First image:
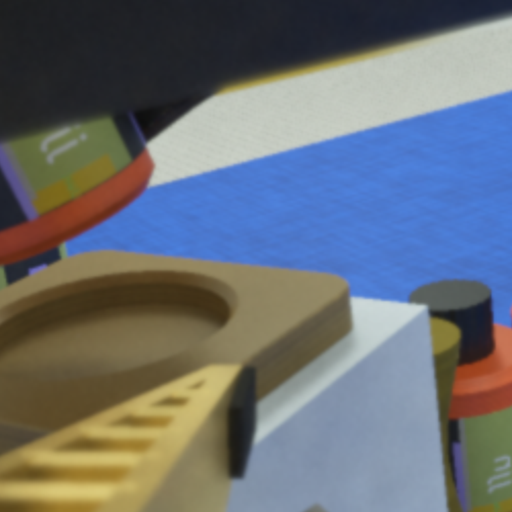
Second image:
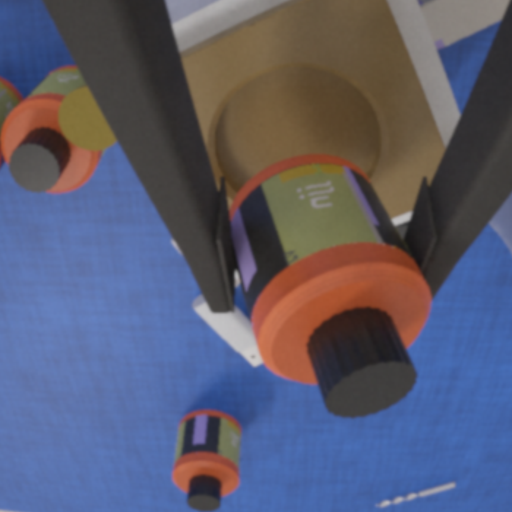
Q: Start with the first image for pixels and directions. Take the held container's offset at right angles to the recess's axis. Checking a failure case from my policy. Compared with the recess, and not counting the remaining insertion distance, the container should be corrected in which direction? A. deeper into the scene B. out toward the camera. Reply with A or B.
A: B
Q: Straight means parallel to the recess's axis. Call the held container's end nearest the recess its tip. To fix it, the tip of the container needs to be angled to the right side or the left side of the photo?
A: It needs to be angled to the left side.
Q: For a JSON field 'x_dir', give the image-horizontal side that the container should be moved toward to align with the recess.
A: right
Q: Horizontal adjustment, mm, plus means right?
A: 2.7 mm
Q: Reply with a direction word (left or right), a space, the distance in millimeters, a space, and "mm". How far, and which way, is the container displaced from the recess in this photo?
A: left 2.7 mm
